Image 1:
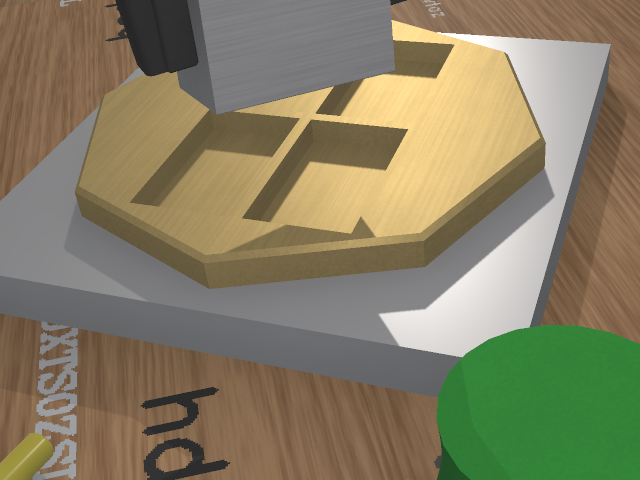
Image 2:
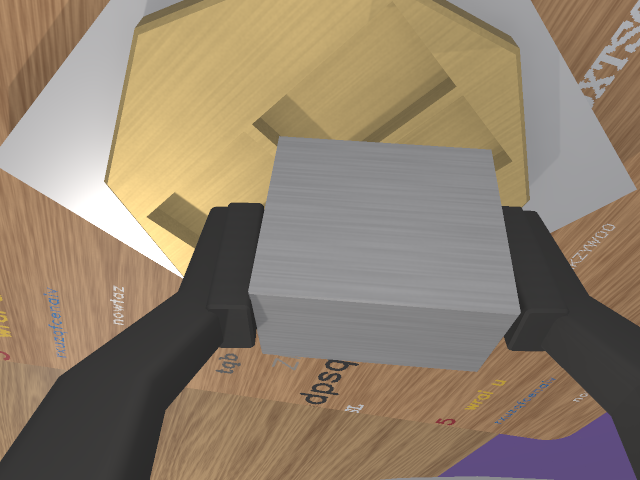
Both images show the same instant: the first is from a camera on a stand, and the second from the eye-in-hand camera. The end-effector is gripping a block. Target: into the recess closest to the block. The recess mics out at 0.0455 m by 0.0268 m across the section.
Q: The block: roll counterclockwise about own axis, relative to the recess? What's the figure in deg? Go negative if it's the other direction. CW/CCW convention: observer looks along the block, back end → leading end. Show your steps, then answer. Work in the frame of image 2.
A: Across its leading end, its midline runs from [282, 177] to [474, 189]
Matched to the recess, that would run from [308, 219] to [465, 138]
So it's rolled about 43° clockwise
Answer: -43
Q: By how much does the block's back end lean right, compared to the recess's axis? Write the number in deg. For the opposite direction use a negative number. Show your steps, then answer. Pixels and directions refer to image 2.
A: Leading end at [377, 183]
30 mm back along its center line: [375, 298]
If it were straight, that would be at [391, 283]
The difference has a component of 17.2 px left
At about 5.37 px/mm, that's 17.2 / 5.37 = 3.2 mm
Its back end leans asin(3.2 / 30) = 6° that way, so its leading end points right
Answer: -6
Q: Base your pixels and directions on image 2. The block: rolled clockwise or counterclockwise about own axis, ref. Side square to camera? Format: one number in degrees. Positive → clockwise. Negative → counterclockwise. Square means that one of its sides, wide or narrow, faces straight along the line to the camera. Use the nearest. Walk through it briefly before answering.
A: Across its leading end, its midline runs from [282, 177] to [474, 189]
Square to the camera, that would run from [283, 182] to [476, 183]
So it's rolled about 5° clockwise
Answer: 5
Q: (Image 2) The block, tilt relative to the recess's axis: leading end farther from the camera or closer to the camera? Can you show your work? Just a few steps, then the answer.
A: Leading end at [377, 183]
30 mm back along its center line: [375, 298]
If it were straight, that would be at [391, 283]
The difference has a component of 15.7 px farther from the camera
At about 3.41 px/mm, that's 15.7 / 3.41 = 4.6 mm
Its back end leans asin(4.6 / 30) = 9° that way, so its leading end points closer to the camera
Answer: closer
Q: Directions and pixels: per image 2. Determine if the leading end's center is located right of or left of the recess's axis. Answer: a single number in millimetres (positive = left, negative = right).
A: -4.4
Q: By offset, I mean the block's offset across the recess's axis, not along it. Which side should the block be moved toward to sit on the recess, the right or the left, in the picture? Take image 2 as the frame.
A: left
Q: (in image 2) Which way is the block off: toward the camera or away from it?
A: Away from the camera, 7.1 mm.
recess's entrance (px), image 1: [329, 171]
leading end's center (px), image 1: [286, 80]
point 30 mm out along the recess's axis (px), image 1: [316, 60]
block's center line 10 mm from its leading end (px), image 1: [281, 37]
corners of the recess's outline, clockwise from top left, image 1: [310, 119], [408, 129], [351, 233], [241, 218]
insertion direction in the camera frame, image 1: [0.10, 0.80, 0.60]
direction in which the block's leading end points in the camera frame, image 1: [0.10, 0.89, 0.44]
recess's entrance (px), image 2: [351, 106]
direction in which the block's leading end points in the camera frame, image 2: [0.09, -0.80, 0.59]
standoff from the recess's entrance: 24.0 mm
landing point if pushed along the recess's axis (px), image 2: [370, 127]
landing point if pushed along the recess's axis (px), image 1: [297, 167]
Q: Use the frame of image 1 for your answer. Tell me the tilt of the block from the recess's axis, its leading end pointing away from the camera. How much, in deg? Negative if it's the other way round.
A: -11
